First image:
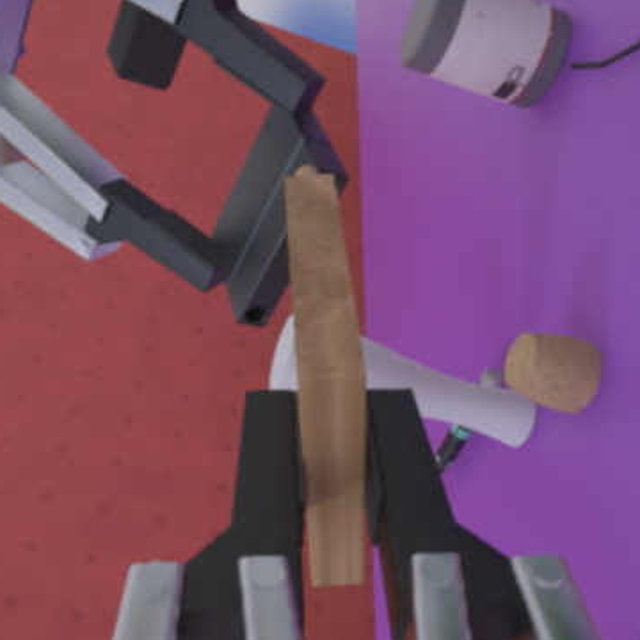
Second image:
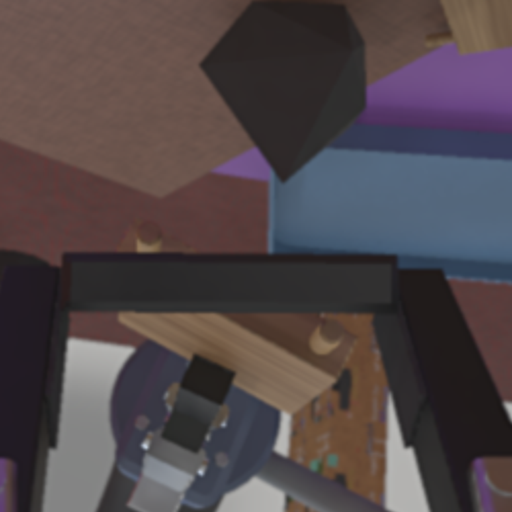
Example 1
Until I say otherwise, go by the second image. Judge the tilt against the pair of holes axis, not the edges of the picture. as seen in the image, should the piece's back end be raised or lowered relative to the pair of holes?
it should be raised.

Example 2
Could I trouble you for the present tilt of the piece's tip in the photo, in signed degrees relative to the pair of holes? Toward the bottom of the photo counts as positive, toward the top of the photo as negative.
-13°

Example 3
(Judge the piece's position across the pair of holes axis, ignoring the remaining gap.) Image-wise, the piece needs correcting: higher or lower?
Lower

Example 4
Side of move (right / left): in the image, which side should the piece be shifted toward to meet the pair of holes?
Left
